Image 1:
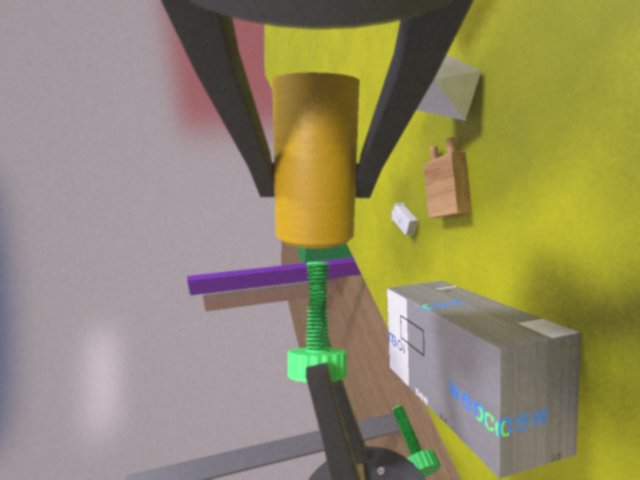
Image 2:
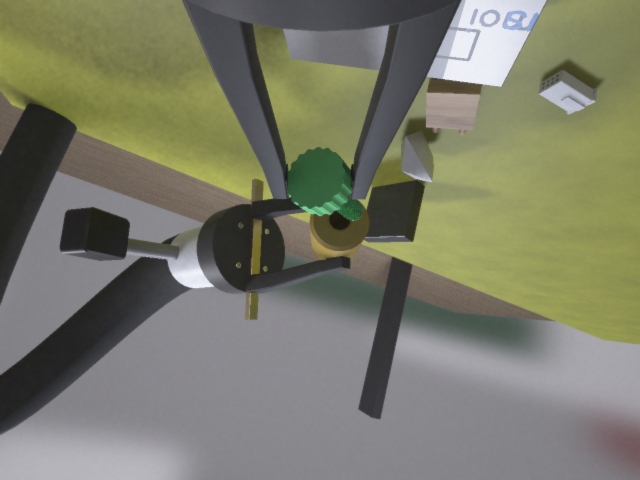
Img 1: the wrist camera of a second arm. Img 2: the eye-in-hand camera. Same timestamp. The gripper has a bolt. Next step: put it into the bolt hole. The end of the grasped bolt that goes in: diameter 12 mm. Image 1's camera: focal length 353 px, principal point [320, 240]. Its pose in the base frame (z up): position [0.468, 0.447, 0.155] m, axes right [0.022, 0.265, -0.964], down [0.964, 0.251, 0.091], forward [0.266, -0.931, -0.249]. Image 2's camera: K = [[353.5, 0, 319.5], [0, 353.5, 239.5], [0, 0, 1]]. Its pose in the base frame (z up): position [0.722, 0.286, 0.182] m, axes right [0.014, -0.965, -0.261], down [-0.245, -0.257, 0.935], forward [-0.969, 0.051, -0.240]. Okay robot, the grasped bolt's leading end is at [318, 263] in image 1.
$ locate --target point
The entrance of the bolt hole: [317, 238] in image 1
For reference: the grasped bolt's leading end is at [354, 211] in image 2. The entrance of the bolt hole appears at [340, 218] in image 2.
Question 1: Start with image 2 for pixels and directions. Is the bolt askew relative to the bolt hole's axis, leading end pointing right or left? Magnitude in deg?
23° right
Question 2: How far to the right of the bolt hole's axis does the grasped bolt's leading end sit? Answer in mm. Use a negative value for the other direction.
7
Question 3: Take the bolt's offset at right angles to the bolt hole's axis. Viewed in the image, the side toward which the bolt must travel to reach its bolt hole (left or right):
Left
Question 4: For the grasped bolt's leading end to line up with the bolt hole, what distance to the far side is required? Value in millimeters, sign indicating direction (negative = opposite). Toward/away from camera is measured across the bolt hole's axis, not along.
-2
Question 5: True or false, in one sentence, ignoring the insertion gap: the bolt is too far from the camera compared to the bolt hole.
True, it is too far from the camera.
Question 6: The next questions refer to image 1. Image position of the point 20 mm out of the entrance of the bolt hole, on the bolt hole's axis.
[317, 277]
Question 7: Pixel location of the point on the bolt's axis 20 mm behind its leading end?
[317, 302]
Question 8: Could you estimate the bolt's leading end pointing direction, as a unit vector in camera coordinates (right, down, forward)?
[0.00, -0.99, 0.16]
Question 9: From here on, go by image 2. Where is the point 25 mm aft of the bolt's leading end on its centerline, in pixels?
[338, 198]
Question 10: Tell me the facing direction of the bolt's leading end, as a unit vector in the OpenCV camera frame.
[0.40, 0.20, 0.89]
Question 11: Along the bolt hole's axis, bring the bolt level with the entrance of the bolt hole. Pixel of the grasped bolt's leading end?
[351, 218]
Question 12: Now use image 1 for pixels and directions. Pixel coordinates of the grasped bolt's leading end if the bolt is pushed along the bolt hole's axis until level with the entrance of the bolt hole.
[318, 235]
